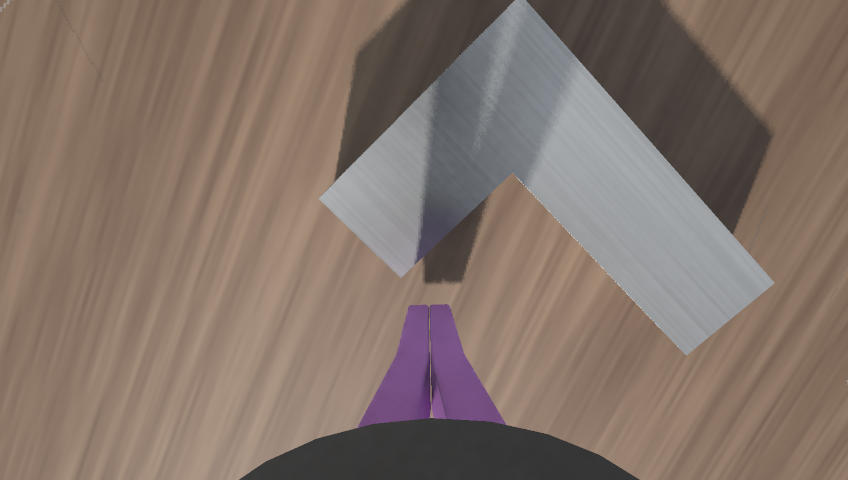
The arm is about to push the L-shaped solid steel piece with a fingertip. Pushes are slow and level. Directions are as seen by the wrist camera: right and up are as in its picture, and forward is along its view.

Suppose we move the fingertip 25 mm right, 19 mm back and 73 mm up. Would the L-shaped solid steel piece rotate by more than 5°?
Yes

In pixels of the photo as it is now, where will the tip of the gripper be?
[532, 38]

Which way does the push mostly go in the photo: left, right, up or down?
up

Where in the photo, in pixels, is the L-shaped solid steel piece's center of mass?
[543, 179]

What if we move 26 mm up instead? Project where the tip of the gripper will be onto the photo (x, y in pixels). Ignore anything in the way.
[429, 235]

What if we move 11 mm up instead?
[429, 290]
